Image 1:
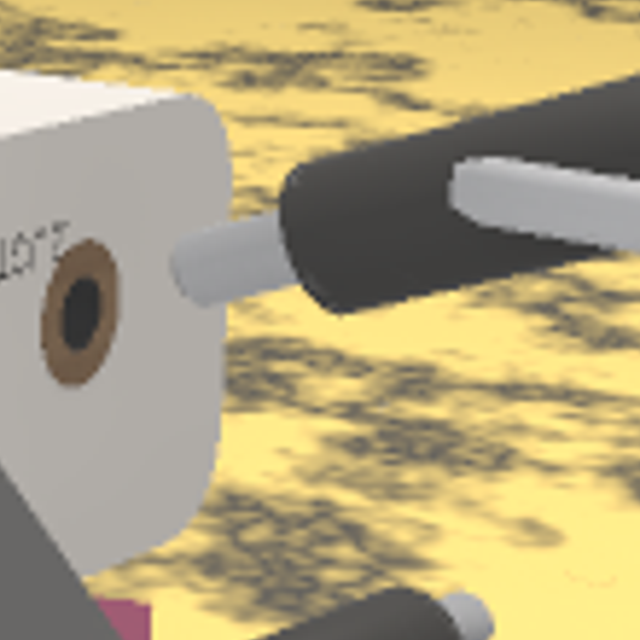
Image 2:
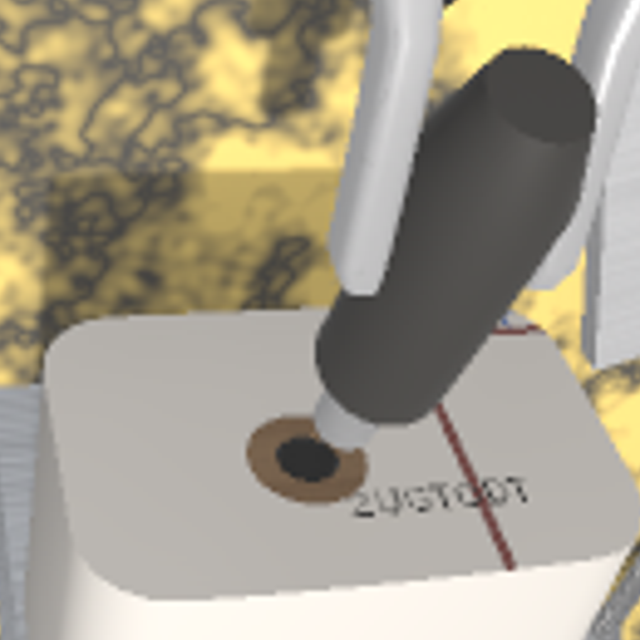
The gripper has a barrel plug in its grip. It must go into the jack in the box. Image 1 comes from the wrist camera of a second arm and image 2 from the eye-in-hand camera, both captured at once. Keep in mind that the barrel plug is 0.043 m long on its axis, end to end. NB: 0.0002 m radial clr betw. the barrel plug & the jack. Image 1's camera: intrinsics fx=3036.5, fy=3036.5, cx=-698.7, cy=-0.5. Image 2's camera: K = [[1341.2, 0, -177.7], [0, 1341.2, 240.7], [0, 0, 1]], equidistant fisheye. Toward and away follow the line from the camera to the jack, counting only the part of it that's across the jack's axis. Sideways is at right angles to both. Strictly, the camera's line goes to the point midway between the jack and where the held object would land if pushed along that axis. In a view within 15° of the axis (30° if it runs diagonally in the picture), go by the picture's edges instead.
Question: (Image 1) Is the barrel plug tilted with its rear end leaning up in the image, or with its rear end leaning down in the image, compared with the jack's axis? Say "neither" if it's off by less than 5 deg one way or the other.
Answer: Up

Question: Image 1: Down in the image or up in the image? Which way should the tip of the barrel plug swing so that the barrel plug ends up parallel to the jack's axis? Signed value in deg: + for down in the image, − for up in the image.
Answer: -21

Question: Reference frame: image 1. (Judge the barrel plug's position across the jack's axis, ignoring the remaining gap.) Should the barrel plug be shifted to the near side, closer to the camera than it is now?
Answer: No

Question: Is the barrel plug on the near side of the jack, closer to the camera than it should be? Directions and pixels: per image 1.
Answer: Yes

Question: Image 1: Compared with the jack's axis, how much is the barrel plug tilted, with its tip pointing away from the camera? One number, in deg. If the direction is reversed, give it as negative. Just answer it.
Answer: 5

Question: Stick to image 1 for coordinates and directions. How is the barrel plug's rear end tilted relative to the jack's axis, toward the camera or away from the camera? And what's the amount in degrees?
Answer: Toward, 5 deg
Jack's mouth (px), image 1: (81, 313)
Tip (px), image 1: (186, 272)
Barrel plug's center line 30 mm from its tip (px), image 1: (582, 175)
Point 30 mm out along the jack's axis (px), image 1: (473, 387)
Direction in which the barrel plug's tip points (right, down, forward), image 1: [-0.66, 0.28, 0.70]
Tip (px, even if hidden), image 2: (342, 423)
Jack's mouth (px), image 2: (307, 458)
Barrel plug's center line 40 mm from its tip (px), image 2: (524, 124)
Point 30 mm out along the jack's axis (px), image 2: (375, 172)
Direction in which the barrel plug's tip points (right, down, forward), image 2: [0.05, 0.54, 0.84]
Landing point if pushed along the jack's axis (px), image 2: (321, 495)
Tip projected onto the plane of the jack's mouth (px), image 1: (82, 254)

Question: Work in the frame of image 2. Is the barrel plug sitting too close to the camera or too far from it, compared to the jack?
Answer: Too close
